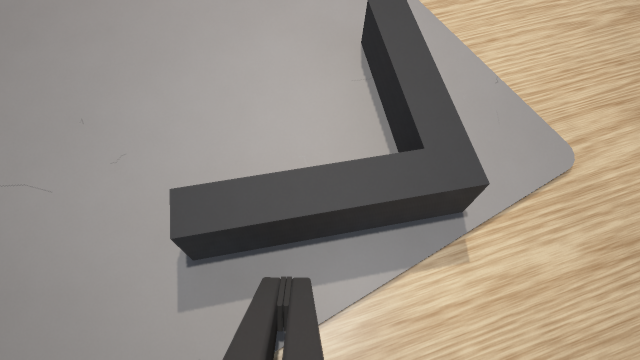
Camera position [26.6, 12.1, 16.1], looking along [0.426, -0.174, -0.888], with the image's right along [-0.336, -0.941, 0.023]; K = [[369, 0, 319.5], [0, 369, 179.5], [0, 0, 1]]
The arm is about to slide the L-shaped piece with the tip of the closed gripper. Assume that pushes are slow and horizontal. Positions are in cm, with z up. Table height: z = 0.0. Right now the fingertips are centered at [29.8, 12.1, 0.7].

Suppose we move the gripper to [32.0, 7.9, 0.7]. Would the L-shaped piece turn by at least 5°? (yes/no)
no
